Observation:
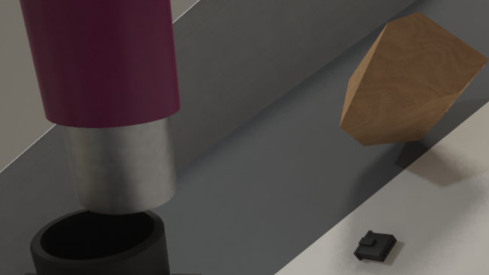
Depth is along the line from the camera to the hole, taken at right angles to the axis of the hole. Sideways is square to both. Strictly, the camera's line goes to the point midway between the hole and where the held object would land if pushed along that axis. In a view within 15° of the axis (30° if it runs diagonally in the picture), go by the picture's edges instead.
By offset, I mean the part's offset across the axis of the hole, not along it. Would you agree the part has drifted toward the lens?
No
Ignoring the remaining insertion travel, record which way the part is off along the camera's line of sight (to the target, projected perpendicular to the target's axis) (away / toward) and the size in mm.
Away, 1.2 mm
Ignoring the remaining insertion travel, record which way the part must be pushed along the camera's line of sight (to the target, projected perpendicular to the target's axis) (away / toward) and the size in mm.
Toward, 1.2 mm
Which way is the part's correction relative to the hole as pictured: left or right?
Left
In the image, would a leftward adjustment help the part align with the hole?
Yes
